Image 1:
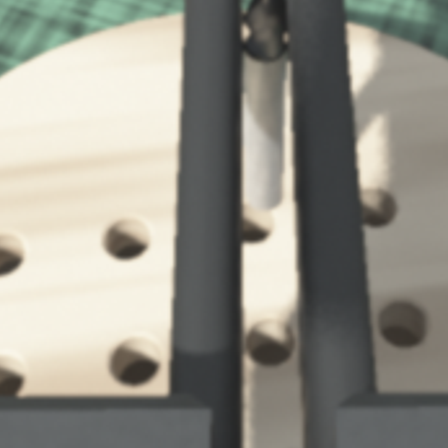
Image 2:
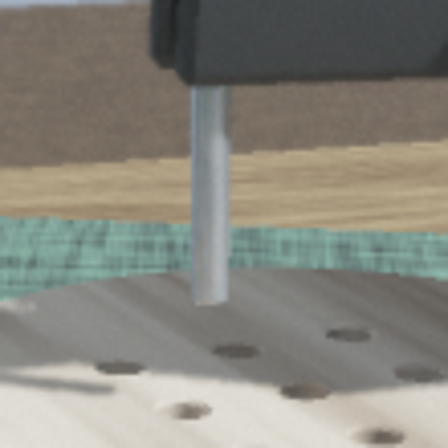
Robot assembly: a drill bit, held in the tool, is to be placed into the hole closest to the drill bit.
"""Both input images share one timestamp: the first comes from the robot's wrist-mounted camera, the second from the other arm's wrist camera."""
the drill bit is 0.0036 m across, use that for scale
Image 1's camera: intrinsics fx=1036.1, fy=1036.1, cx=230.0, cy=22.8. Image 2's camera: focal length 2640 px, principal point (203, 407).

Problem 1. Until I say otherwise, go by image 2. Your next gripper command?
Move the drill bit 2 mm to the left and 2 mm nearer to the camera. Then slide it straight in.
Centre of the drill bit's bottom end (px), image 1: (265, 197)
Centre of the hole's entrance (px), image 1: (251, 221)
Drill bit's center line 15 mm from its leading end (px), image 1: (265, 106)
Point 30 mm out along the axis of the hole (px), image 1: (246, 48)
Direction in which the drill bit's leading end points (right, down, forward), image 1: [0.02, 0.65, 0.76]
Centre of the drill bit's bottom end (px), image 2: (209, 301)
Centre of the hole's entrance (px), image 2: (183, 409)
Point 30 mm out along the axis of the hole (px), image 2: (193, 101)
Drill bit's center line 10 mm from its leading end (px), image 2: (210, 199)
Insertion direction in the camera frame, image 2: [-0.03, 0.94, 0.35]
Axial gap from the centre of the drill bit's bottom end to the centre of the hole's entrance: 10 mm
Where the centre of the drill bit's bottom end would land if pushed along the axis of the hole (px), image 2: (205, 401)
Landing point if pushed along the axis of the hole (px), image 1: (265, 245)

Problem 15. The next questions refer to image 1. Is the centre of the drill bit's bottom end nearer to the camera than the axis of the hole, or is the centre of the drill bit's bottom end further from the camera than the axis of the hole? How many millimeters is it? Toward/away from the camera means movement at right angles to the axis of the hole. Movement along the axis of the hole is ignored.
3 mm nearer
